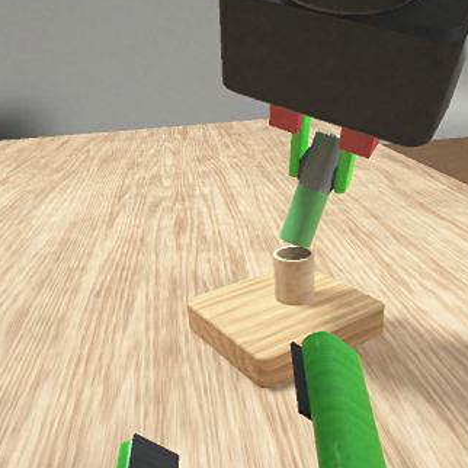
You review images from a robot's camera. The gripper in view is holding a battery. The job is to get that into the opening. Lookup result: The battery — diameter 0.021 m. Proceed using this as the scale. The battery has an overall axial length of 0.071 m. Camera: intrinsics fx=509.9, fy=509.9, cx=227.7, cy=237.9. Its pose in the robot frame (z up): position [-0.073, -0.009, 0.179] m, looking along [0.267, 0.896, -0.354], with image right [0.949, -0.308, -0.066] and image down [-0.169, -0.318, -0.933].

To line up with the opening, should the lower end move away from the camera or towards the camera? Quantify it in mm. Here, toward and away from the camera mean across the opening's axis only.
Can't tell exactly from this view: somewhere between 7.0 mm towards and 3.0 mm away. A closer look or another angle would help.
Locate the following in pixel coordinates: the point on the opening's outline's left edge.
(276, 253)
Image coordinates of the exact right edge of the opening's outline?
(311, 253)
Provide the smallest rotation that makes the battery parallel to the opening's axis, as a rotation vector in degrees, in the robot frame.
[-2, -22, 0]
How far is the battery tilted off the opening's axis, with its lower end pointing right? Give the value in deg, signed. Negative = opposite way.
-20.4
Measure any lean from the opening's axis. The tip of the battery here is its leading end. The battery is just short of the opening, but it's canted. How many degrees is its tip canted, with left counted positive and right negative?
+20.4°
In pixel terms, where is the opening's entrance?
(293, 253)
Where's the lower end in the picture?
(294, 241)
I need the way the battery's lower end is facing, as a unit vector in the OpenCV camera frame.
[-0.30, 0.92, 0.26]
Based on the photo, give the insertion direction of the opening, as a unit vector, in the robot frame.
[0.00, 0.00, -1.00]
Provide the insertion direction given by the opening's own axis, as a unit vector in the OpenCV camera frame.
[0.07, 0.93, 0.35]
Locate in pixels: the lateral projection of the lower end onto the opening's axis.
(293, 242)
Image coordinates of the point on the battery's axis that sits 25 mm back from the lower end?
(307, 205)
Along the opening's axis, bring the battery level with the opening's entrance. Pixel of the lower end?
(294, 252)
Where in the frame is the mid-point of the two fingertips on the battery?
(318, 178)
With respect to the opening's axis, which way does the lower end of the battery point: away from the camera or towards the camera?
towards
